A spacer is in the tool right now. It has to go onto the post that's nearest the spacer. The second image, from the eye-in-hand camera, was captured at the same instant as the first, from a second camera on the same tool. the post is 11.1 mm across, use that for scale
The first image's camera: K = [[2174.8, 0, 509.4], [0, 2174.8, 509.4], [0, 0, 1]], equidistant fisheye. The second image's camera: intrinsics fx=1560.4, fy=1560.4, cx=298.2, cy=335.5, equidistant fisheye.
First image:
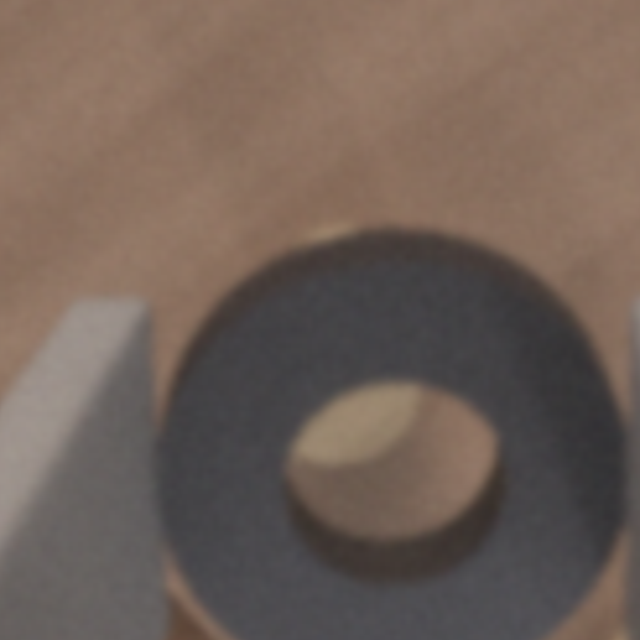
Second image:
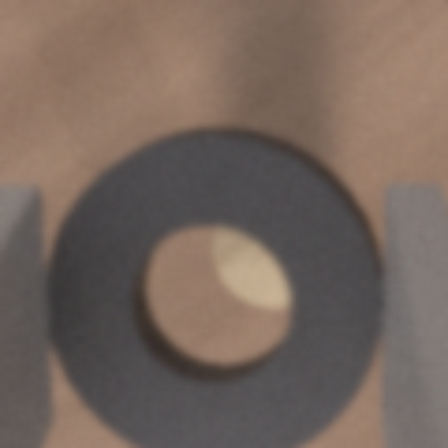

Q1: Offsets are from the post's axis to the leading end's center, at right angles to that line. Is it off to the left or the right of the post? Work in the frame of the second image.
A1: left

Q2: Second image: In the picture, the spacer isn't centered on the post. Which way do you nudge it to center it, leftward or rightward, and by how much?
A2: Rightward, 3.6 mm

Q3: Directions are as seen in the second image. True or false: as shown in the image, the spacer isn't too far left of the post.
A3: False

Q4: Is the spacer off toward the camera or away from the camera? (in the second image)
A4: away from the camera

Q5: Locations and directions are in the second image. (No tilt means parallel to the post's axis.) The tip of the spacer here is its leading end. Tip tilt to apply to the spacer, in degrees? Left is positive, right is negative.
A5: +5°

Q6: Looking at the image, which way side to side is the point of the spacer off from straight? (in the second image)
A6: Right

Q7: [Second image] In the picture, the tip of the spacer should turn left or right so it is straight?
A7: left
